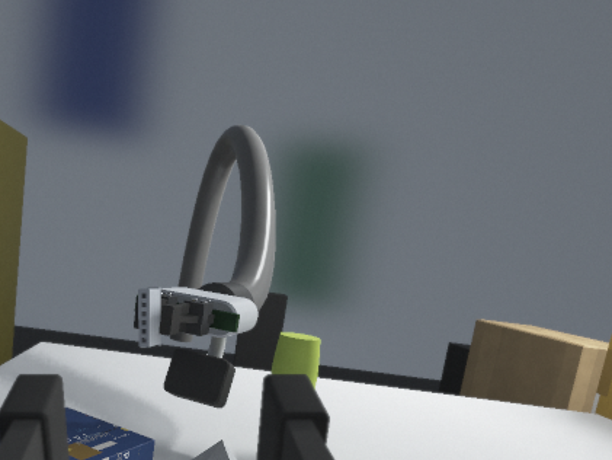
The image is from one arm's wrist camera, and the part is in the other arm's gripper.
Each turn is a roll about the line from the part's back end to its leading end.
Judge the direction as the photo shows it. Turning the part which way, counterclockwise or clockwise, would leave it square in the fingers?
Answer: clockwise
